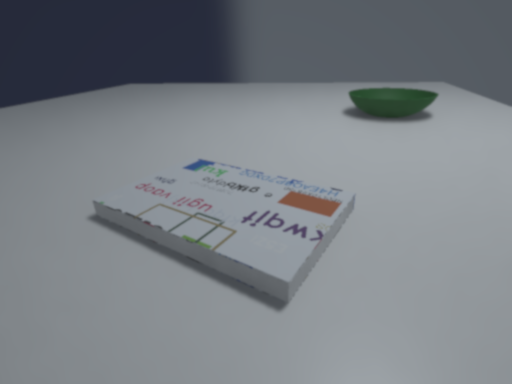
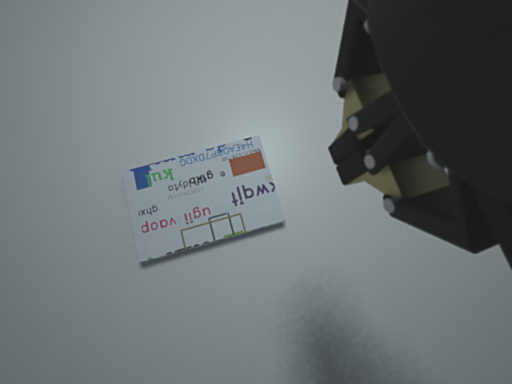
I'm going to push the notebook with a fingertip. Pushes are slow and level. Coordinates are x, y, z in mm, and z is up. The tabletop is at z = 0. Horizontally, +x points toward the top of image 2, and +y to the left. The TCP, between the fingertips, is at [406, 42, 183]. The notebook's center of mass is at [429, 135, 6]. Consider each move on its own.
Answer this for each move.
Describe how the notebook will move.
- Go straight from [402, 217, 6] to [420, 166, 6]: It slides along with almost no turn.
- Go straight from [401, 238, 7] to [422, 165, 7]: It slides along with almost no turn.
